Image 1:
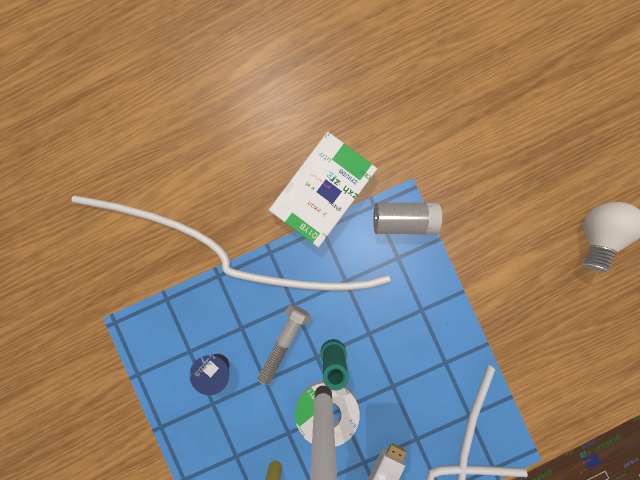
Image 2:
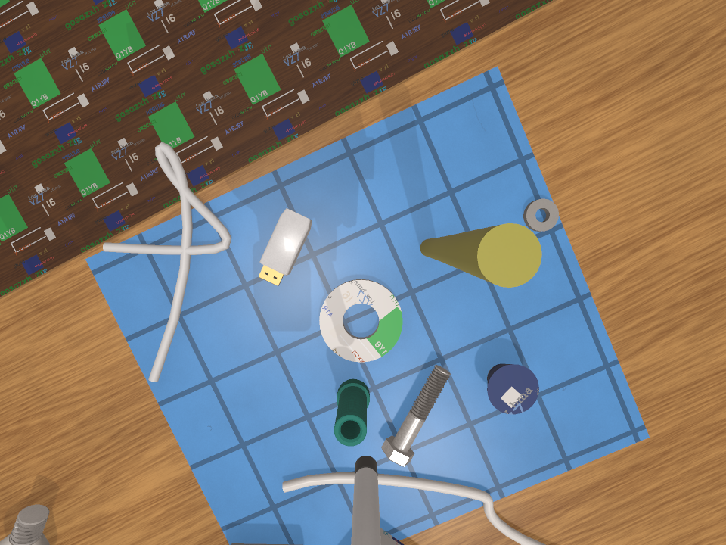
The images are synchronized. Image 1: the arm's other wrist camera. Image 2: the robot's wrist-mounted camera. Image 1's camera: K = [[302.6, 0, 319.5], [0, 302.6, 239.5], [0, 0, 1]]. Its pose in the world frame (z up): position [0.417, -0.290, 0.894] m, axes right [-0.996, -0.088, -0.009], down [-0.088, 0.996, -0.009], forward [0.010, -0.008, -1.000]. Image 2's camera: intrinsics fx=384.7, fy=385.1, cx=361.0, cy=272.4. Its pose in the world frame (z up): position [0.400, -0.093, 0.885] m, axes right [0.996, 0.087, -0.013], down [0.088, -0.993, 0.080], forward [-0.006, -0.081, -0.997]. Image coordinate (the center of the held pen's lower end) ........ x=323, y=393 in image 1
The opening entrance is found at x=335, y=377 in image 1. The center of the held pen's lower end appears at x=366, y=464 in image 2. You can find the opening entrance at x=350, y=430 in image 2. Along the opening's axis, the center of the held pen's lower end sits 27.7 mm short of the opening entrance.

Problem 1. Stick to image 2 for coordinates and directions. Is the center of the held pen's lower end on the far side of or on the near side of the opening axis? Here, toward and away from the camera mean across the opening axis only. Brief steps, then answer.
Image 2: leading end at x=366, y=464, opening at x=350, y=430
Image 1: leading end at x=323, y=393, opening at x=335, y=377
Let g be the gap along the axis, d the offset away from image 2's camera, and s the offset to the right in image 2
s ≈ 8.9 mm
In image 2 it looks 14.4 mm out along the axis: 0.45 g + 0.89 d - 0.04 s = 14.4
In image 1 it looks 8.0 mm out along the axis: 0.41 g - 0.9 d - 0.13 s = 8.0
Solving: g = 27.8 mm, d = 2.5 mm
Final answer: far side
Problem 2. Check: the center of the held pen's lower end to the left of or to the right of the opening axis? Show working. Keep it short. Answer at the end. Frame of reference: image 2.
Leading end at x=366, y=464, opening at x=350, y=430
Gap along the axis ≈ 27.7 mm
Pushed straight in, it lands at x=366, y=435
Its miss has a component of 16.1 px right
Scale that way ≈ 1.82 px/mm
Offset = 16.1 / 1.82 = 8.8 mm
Final answer: right
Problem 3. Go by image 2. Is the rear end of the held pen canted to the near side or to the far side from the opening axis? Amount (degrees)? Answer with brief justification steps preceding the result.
If it were straight, the held pen would be seen about 31° from end-on
It's seen about 31° from end-on
Its rear end leans 31 - 31 = 0°
Final answer: 0°
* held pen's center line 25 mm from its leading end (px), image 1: x=323, y=416
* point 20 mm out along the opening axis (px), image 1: x=337, y=391
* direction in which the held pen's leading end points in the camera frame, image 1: [0.01, 0.01, 1.00]
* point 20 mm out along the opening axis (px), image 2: x=348, y=450
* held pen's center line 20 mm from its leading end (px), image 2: x=366, y=492
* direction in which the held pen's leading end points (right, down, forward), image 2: [0.01, -0.08, 1.00]
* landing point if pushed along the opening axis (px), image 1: x=323, y=373
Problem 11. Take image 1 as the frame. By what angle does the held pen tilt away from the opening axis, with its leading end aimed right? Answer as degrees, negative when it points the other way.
0
